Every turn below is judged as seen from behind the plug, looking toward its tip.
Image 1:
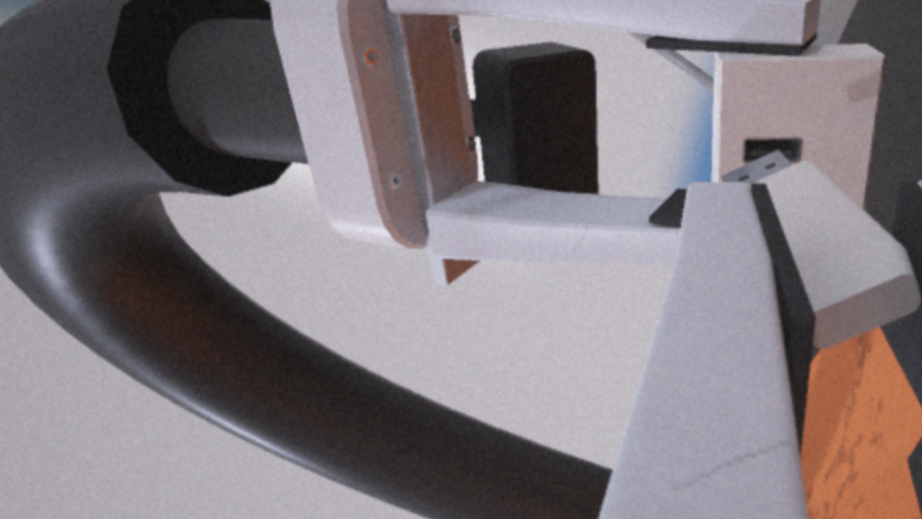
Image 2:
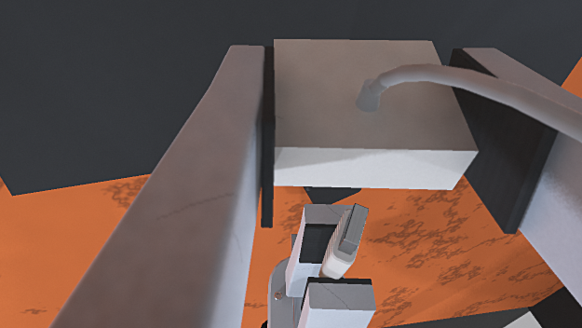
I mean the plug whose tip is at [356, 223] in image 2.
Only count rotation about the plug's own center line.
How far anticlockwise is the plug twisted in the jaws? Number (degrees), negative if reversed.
22

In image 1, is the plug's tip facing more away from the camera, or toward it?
away

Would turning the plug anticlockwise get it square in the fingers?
no
